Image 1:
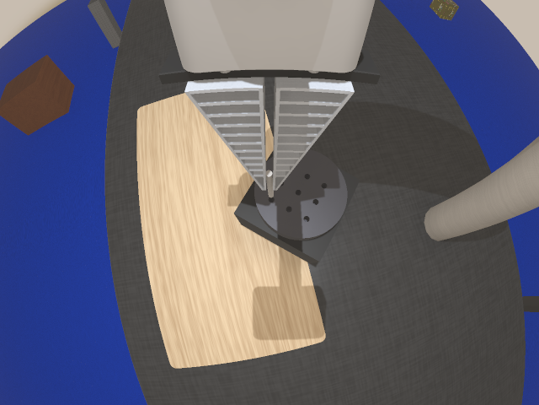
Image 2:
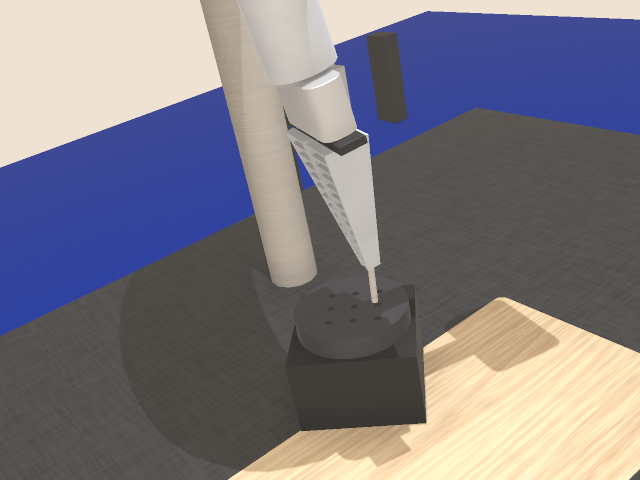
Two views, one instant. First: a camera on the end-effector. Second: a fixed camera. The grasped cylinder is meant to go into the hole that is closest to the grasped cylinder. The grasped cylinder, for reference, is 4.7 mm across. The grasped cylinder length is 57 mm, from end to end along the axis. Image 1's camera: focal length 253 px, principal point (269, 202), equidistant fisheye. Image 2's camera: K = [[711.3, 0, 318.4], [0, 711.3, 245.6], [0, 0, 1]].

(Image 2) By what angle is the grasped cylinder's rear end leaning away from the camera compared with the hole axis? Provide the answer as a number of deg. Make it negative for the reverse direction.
-1

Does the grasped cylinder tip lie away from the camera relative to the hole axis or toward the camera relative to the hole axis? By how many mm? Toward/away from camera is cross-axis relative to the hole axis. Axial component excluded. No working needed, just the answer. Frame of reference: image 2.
toward, 0.2 mm

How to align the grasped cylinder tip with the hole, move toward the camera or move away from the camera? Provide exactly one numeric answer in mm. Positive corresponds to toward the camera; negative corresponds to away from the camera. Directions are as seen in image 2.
-0.2

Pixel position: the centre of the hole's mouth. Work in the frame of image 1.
(271, 199)

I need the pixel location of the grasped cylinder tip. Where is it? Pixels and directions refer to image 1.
(271, 195)

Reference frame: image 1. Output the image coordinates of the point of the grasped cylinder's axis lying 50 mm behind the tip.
(269, 176)

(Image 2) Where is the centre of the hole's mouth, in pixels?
(377, 318)

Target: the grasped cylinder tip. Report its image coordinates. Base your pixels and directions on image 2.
(375, 301)

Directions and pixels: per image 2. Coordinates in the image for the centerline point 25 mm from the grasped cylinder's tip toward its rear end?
(371, 273)

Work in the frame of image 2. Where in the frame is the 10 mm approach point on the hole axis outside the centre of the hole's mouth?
(375, 307)

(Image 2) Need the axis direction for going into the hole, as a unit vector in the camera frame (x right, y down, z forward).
[0.18, 0.87, 0.46]

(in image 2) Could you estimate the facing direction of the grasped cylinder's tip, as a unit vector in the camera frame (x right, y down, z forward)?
[0.14, 0.87, 0.48]

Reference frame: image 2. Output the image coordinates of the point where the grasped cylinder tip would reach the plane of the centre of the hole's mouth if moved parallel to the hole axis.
(377, 318)

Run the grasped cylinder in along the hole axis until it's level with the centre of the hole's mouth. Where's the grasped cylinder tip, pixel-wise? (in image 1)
(271, 199)
